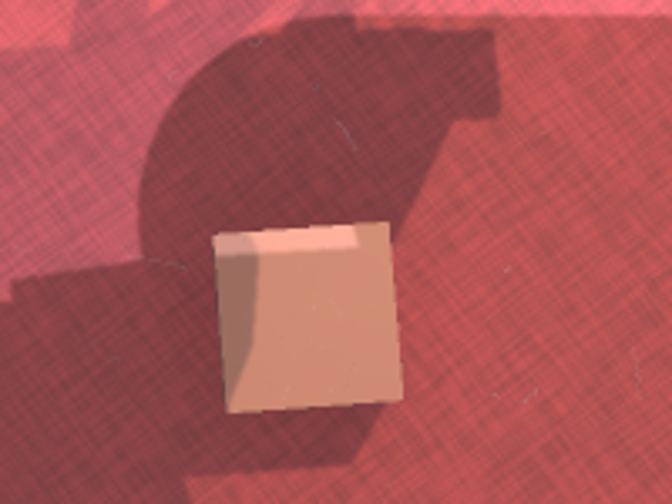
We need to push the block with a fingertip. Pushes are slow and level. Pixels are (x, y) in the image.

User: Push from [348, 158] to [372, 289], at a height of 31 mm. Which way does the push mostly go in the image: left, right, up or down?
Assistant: down

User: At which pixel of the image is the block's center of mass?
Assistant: [303, 321]

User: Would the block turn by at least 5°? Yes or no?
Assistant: Yes
